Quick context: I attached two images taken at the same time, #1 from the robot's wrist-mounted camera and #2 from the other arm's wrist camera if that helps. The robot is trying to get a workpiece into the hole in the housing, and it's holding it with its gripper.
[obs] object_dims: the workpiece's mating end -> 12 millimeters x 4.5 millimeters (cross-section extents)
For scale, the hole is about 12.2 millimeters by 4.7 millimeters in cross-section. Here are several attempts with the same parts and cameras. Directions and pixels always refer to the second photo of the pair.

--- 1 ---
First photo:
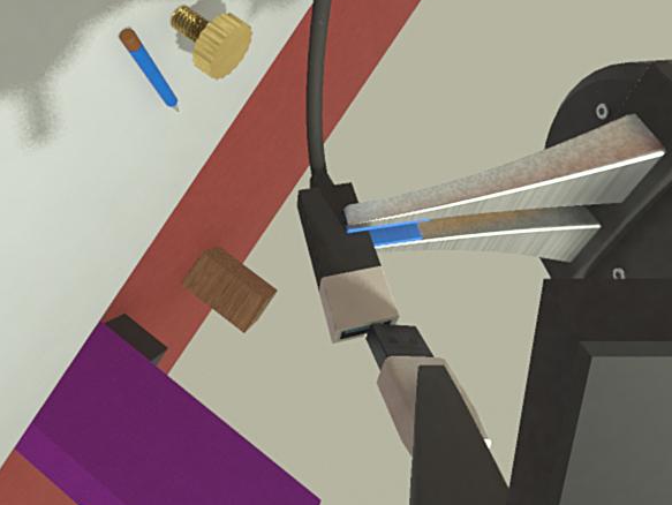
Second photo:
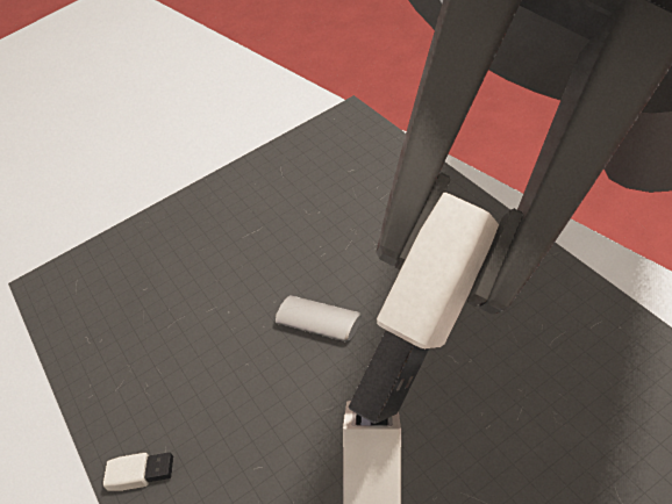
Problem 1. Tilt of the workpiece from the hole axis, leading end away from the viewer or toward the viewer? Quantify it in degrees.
toward, 1°

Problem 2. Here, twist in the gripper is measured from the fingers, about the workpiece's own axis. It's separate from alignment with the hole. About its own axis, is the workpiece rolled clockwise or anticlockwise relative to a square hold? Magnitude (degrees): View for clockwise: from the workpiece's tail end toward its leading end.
clockwise, 18°

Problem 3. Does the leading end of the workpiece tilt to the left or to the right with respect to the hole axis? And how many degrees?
left, 26°

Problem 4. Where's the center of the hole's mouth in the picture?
(372, 414)

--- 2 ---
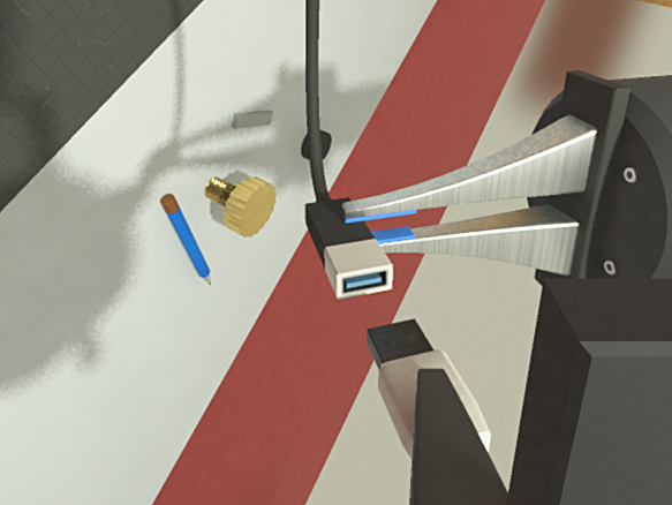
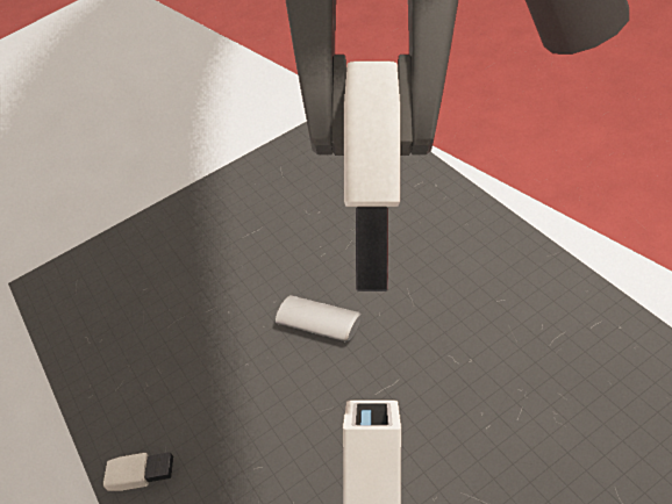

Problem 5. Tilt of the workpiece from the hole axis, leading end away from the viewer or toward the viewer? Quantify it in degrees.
0°

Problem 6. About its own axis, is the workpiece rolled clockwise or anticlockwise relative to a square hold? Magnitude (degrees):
0°

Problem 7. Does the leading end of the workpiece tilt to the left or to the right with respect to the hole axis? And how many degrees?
0°

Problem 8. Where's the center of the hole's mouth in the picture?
(372, 414)

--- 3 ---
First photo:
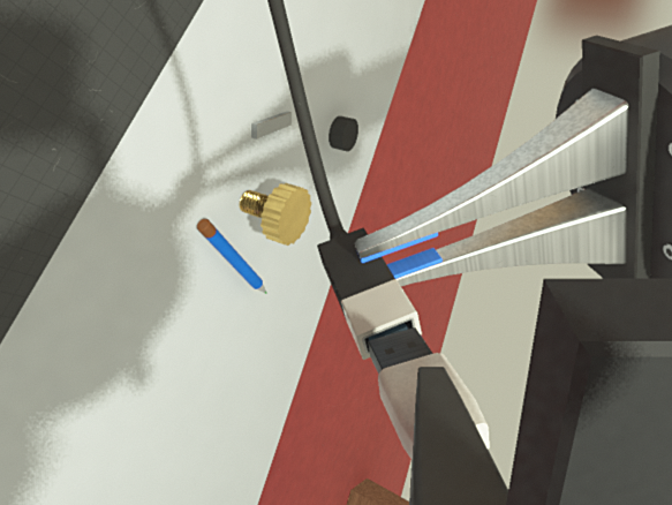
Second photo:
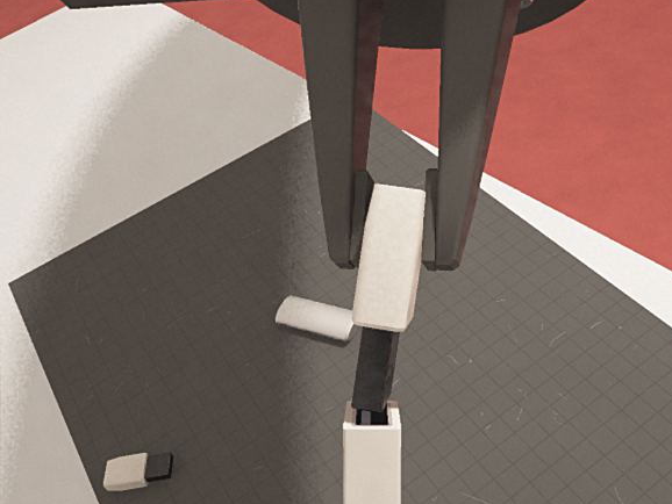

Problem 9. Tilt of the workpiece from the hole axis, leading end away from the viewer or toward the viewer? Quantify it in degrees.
0°

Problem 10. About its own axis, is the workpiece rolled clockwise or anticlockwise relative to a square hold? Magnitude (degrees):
anticlockwise, 5°

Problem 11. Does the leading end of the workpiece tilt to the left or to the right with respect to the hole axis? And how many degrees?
left, 8°

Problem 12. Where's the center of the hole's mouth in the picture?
(372, 414)

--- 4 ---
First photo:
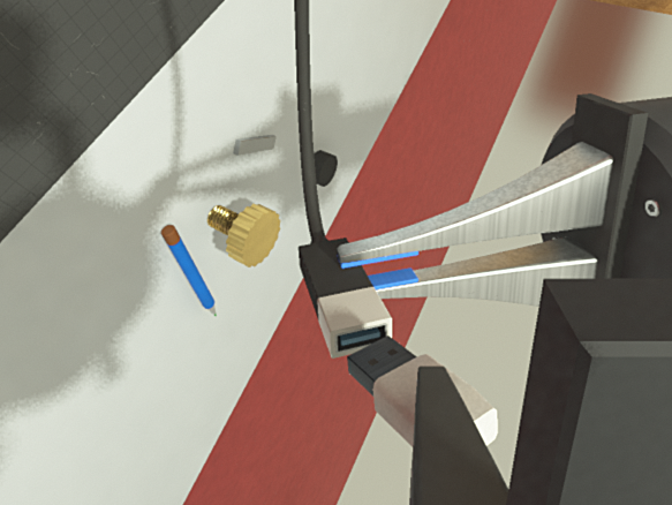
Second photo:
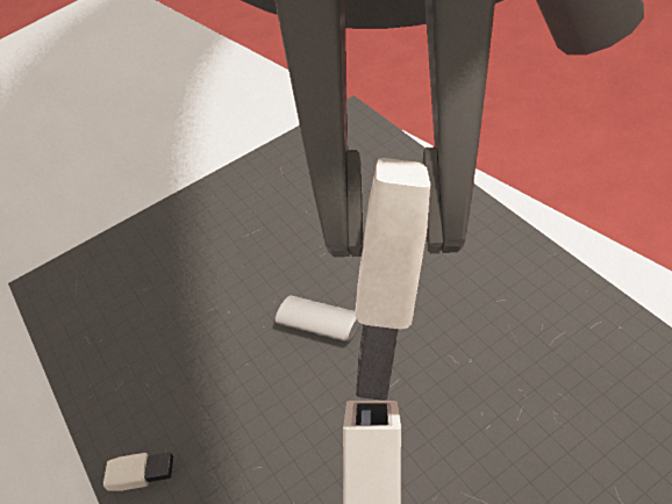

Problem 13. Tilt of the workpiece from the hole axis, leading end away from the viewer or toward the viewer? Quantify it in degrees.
away, 17°

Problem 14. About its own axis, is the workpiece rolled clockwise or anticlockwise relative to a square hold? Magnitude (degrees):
0°

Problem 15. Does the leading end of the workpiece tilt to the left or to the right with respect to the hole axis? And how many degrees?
left, 7°

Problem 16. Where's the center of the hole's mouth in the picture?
(372, 414)
